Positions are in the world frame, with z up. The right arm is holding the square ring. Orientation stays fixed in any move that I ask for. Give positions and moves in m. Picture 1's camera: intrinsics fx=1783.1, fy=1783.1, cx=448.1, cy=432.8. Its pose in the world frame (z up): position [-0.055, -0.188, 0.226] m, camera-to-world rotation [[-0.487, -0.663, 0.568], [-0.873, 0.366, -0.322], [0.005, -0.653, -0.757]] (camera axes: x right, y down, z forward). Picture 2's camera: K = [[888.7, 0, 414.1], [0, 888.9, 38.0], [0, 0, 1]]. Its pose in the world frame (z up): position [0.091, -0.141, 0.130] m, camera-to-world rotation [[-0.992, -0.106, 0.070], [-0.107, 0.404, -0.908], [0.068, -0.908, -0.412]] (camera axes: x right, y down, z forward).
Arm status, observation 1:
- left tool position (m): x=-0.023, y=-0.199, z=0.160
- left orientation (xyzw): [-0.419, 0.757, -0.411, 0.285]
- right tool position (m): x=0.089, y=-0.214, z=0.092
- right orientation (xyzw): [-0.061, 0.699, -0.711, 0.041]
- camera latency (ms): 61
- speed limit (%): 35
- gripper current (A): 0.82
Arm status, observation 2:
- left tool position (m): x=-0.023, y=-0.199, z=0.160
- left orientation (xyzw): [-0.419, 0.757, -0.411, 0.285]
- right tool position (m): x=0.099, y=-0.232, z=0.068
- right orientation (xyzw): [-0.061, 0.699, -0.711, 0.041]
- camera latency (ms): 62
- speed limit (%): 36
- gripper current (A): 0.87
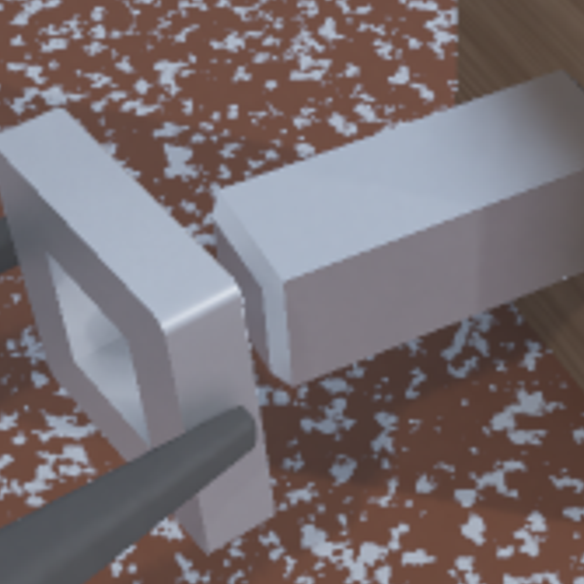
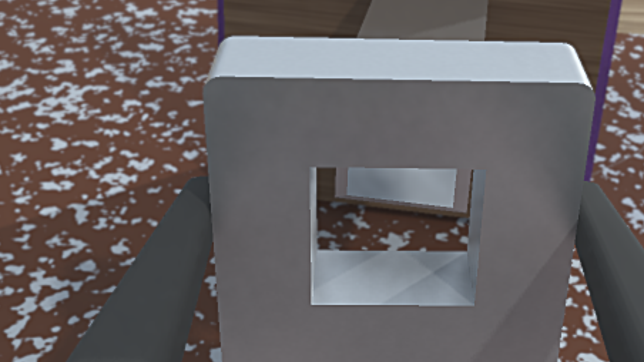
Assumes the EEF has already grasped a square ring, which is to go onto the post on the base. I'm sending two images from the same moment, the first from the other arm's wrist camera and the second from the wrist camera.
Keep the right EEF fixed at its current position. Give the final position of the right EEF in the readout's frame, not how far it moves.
x=0.099, y=-0.232, z=0.068
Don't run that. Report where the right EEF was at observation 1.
x=0.089, y=-0.214, z=0.092
